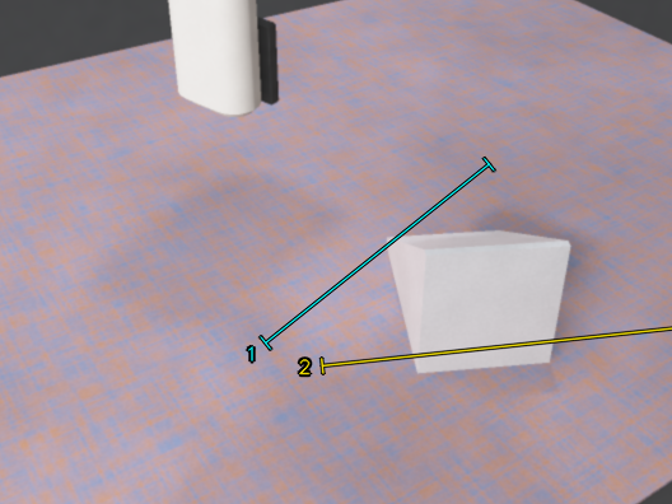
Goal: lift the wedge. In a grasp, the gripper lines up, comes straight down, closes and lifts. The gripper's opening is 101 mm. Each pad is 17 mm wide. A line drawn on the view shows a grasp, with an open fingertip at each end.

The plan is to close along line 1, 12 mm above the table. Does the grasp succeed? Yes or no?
No
